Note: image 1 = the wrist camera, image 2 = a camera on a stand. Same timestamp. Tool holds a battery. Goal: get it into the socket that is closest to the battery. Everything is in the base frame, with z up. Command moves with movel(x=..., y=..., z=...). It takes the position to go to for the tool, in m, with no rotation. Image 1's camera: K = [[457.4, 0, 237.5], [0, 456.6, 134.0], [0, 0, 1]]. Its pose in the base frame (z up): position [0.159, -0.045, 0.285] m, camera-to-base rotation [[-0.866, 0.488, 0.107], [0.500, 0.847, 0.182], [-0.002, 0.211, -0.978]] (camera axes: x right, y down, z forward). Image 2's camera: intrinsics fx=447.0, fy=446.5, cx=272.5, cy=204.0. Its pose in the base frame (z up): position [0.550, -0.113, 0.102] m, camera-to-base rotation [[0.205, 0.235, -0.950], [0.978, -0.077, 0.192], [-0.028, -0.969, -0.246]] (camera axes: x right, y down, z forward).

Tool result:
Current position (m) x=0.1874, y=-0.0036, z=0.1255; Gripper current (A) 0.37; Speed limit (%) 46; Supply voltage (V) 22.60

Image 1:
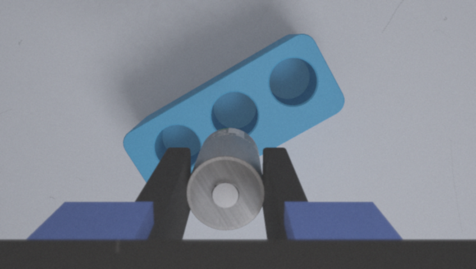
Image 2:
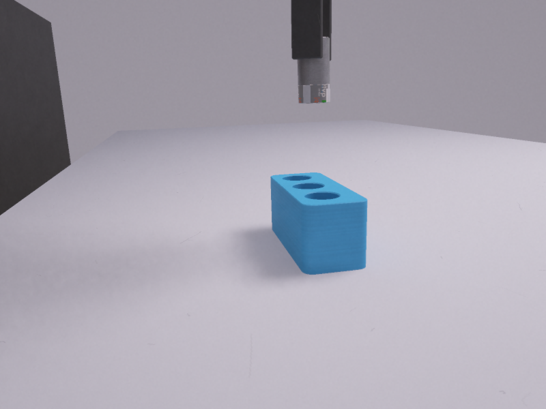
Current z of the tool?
0.1255

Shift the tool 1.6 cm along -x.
movel(x=0.1714, y=-0.0036, z=0.1255)
